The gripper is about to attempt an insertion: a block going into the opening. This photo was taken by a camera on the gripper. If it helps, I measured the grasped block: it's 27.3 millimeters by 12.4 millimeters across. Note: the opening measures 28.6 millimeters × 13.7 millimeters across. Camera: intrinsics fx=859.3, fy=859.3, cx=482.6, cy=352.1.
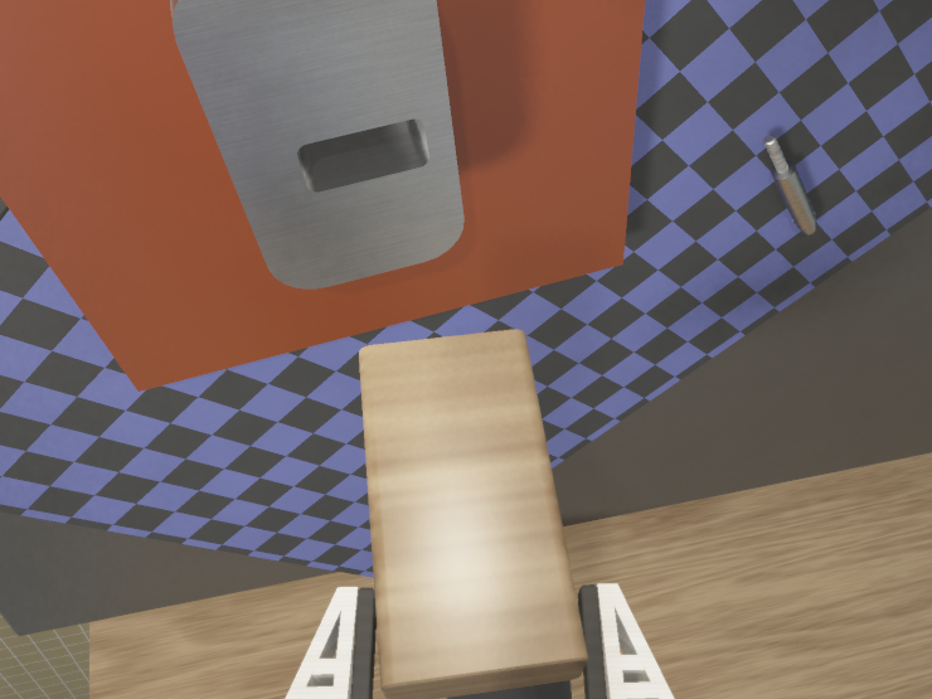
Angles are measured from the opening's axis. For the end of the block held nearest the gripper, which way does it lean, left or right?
left
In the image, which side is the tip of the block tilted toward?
Right
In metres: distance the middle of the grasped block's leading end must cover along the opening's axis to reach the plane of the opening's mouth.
0.0681 m
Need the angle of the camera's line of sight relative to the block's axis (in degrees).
58°
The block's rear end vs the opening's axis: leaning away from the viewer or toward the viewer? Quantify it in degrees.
Away, 4°
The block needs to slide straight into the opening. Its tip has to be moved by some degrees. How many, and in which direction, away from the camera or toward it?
4 degrees, away from the camera.
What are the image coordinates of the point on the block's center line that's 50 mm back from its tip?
(483, 665)
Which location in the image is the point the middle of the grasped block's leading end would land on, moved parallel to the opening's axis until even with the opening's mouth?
(366, 113)
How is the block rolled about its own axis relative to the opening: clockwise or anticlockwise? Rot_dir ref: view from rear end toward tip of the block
Clockwise
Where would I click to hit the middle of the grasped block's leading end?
(443, 356)
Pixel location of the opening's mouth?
(365, 156)
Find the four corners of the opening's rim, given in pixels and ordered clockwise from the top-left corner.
(294, 147), (422, 116), (430, 164), (309, 194)
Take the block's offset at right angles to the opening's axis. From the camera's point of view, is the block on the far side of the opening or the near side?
The near side
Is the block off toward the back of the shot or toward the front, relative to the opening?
Toward the front
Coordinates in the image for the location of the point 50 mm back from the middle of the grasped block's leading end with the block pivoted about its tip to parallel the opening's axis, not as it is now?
(534, 644)
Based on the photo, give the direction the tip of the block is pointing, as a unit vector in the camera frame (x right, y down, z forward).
[-0.13, -0.84, 0.53]
